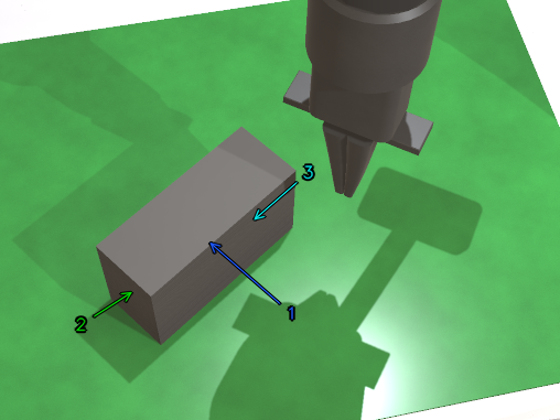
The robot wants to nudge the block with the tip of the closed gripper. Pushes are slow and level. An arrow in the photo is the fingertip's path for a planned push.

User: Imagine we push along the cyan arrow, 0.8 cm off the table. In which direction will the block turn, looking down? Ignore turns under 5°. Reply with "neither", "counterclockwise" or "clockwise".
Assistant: neither
